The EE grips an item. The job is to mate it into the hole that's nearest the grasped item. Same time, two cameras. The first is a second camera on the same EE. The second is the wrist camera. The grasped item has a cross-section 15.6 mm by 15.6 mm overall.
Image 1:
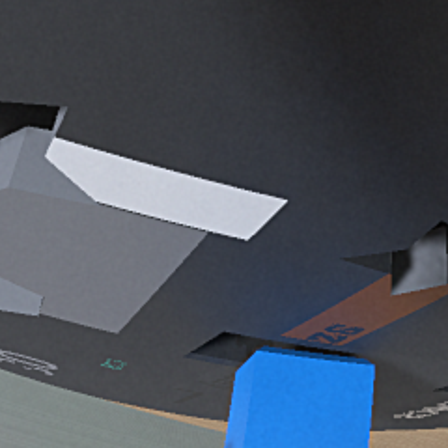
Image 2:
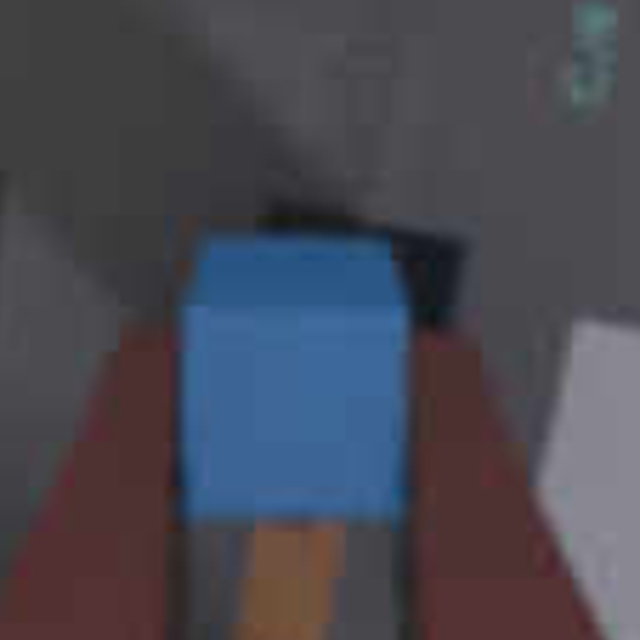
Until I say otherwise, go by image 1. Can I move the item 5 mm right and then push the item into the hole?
Not yet. That move goes the wrong way. Roll the item 9° clockwise, as seen from its rear end. Shift the item 5 mm left. Then guide it straight in.

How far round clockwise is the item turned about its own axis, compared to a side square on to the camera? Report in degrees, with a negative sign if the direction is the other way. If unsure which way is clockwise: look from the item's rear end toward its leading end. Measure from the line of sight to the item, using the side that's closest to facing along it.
13
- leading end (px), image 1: (302, 363)
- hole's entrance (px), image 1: (268, 357)
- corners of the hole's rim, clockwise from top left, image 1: (188, 357), (227, 333), (356, 354), (301, 376)
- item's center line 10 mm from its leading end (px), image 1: (294, 432)
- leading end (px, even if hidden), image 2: (295, 322)
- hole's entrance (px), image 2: (347, 318)
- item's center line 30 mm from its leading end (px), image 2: (294, 411)
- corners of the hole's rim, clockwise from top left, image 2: (267, 205), (463, 240), (425, 428), (234, 395)
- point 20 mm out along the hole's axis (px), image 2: (350, 371)
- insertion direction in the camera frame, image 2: [0.00, -0.27, 0.96]
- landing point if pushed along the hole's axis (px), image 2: (295, 321)
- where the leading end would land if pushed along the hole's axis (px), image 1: (302, 361)
